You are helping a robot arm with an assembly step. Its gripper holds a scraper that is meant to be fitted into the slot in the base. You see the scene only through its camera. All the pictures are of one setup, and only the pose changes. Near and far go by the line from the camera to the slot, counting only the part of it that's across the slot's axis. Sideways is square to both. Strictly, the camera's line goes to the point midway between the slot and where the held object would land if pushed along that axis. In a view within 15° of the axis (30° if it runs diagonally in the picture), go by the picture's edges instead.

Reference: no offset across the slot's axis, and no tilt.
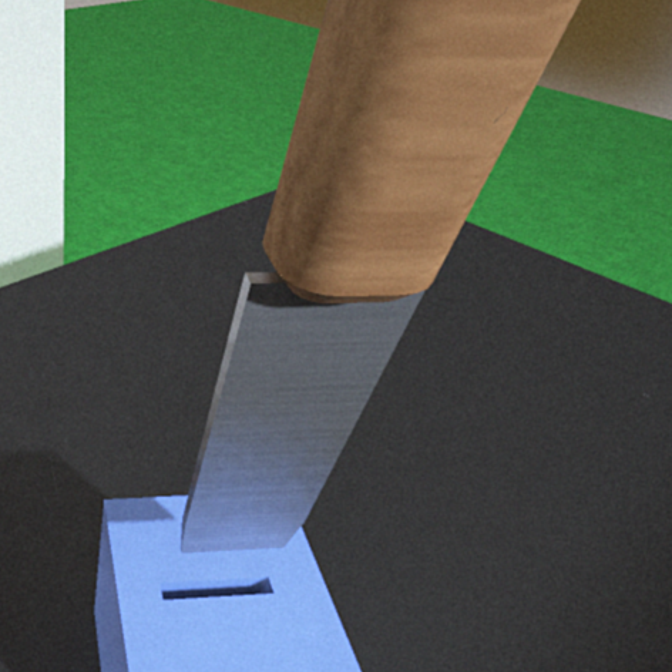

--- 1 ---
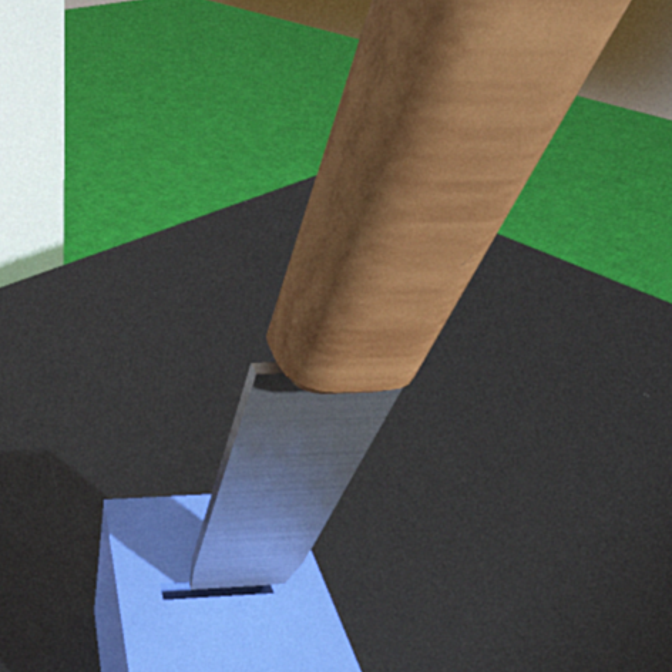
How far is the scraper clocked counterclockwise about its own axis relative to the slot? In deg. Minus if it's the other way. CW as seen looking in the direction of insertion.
0.0
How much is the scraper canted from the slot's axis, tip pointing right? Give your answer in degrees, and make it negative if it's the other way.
0.0
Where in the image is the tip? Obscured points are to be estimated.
(237, 584)
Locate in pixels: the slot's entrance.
(216, 588)
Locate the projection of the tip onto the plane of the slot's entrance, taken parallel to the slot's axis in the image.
(235, 588)
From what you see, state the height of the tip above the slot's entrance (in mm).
1.7

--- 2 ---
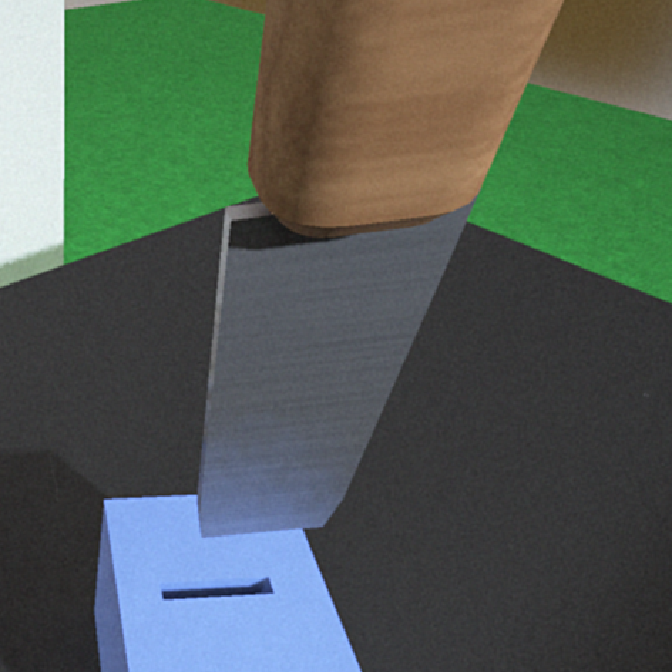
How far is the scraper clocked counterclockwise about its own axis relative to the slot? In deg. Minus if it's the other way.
-2.2
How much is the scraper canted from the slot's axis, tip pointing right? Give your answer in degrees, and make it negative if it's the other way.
4.7
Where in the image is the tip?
(260, 529)
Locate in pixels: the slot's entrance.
(216, 588)
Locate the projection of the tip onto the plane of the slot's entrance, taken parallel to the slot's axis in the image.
(224, 612)
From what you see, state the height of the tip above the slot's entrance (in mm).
26.0

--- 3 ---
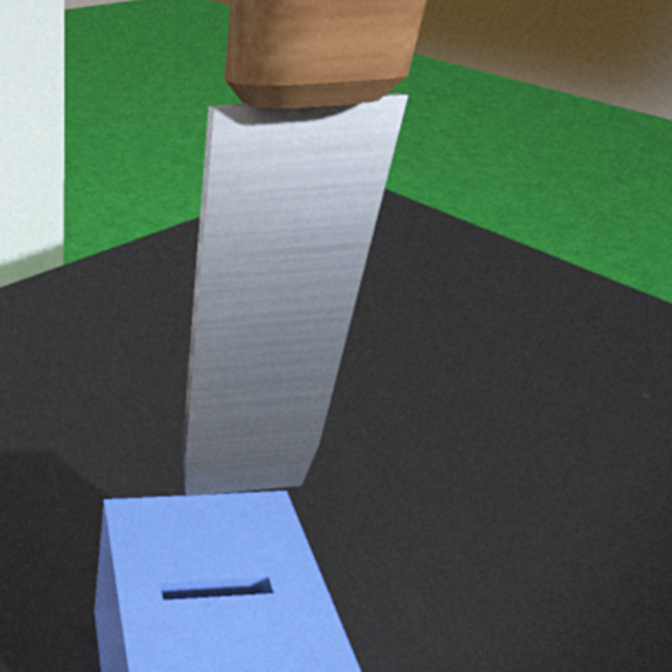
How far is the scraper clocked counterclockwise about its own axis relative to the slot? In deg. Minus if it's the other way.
0.5
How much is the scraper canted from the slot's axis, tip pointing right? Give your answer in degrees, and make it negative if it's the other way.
8.3
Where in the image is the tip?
(243, 488)
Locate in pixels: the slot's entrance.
(216, 588)
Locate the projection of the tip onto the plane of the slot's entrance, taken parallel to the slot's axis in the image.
(209, 582)
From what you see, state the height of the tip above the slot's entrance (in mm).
28.0
